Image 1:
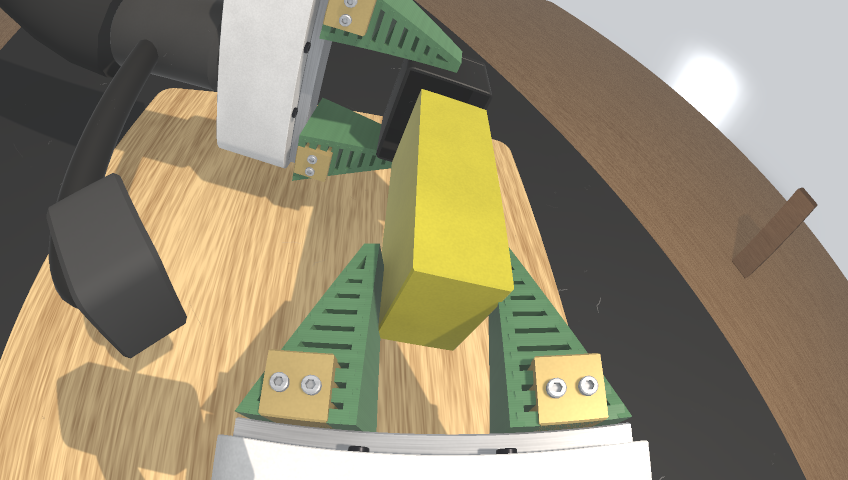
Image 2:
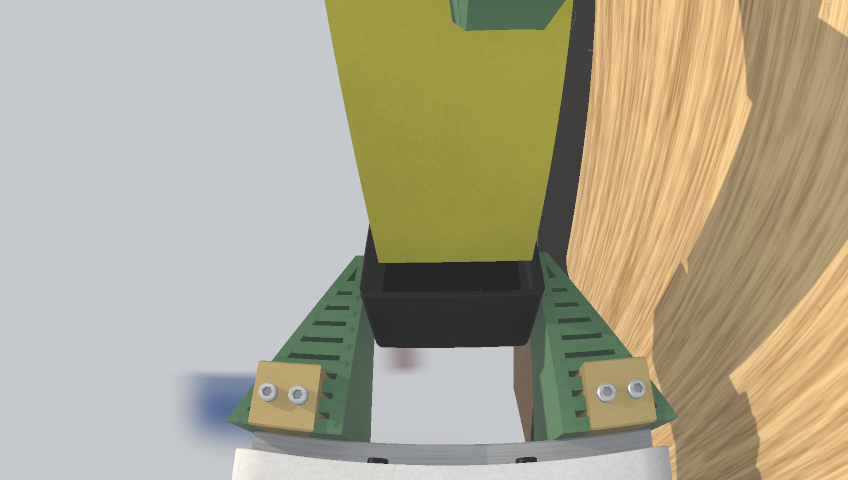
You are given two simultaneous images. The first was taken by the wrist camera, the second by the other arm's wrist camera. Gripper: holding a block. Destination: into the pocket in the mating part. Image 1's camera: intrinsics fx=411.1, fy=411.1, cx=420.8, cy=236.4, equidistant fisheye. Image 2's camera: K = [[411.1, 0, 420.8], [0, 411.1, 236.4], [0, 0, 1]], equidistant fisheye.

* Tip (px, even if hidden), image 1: [436, 136]
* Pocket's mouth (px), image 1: [431, 127]
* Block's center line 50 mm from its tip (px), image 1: [437, 223]
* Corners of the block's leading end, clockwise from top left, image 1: [422, 89], [484, 110], [448, 176], [393, 161]
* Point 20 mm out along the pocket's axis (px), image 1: [430, 155]
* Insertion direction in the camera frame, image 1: [0.03, -0.76, 0.65]
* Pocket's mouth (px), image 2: [451, 242]
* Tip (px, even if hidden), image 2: [454, 224]
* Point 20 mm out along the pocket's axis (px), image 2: [450, 189]
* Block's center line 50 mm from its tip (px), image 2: [450, 58]
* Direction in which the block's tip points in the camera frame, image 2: [0.07, 0.67, 0.74]
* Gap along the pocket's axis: 4 mm
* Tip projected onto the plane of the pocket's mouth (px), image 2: [454, 234]
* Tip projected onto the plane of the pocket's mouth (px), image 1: [436, 131]
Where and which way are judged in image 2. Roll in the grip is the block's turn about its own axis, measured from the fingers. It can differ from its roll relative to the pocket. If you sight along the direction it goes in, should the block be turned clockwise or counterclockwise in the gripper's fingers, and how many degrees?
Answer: Counterclockwise, 20 degrees
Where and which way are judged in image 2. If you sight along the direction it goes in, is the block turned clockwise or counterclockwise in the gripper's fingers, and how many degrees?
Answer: Clockwise, 20 degrees
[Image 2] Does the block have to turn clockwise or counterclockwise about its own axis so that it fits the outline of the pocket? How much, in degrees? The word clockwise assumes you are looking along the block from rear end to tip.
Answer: 0 deg
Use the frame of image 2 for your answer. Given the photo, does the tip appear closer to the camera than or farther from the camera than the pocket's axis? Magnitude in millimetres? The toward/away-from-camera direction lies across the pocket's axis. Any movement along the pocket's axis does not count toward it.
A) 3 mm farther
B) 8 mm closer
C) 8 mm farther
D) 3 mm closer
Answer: A
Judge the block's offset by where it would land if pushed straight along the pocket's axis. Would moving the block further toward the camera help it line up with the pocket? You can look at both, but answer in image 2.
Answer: Yes
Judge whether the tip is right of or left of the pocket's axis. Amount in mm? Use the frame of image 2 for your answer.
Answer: Right, 1 mm
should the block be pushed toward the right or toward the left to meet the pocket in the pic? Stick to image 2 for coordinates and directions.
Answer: toward the left
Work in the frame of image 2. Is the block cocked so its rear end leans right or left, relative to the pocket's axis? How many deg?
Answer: 0 deg
